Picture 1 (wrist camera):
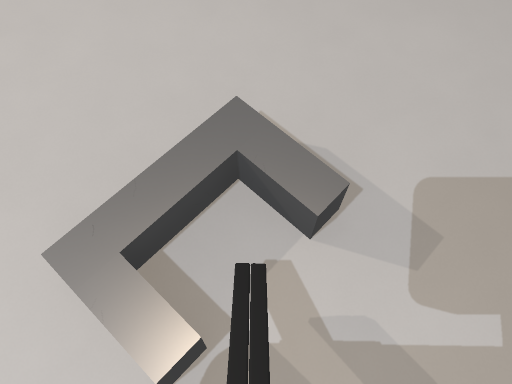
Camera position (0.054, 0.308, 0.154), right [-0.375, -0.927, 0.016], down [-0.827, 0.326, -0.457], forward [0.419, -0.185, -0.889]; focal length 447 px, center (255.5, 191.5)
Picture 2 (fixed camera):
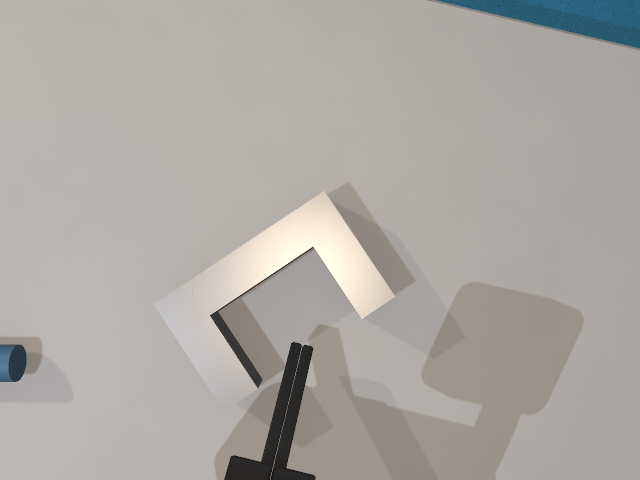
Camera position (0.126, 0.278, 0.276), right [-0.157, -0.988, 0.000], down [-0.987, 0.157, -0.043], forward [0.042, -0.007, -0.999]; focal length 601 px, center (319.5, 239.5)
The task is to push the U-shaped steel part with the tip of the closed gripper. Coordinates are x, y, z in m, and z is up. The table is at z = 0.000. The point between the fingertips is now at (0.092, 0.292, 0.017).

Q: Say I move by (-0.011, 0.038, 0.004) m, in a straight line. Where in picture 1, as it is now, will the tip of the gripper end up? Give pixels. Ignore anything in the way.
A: (140, 353)

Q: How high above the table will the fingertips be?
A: 0.021 m

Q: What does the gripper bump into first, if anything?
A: The U-shaped steel part
